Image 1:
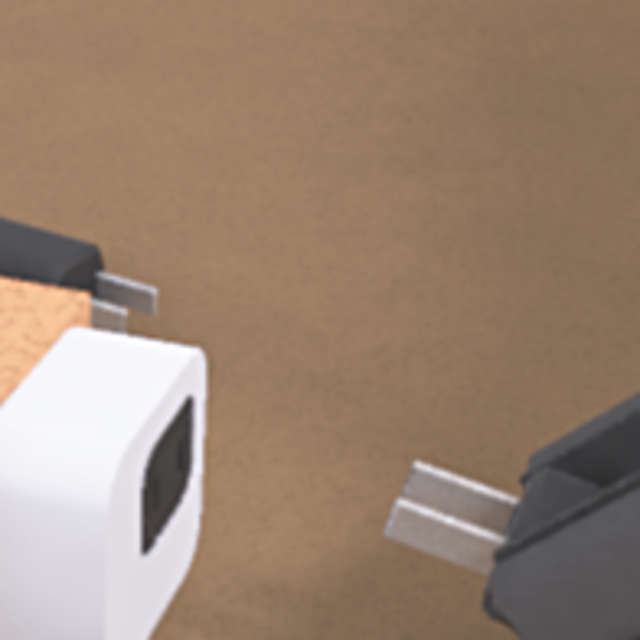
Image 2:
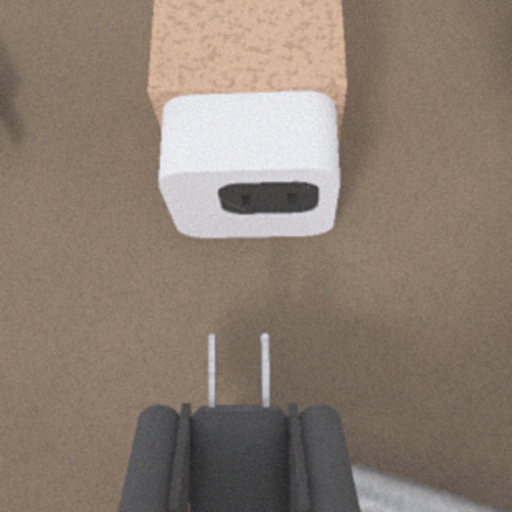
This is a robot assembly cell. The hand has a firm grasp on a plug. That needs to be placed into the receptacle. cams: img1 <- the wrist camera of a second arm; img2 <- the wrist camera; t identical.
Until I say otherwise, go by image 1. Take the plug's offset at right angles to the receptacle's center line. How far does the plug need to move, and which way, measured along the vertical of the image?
4.4 mm toward the bottom

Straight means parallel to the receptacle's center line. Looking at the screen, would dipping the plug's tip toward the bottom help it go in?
Yes

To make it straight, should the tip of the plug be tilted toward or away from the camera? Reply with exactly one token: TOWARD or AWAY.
AWAY

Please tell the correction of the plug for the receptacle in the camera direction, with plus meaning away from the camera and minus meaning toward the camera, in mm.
+12.1 mm

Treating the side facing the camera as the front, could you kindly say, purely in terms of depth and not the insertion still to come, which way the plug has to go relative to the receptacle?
Toward the back
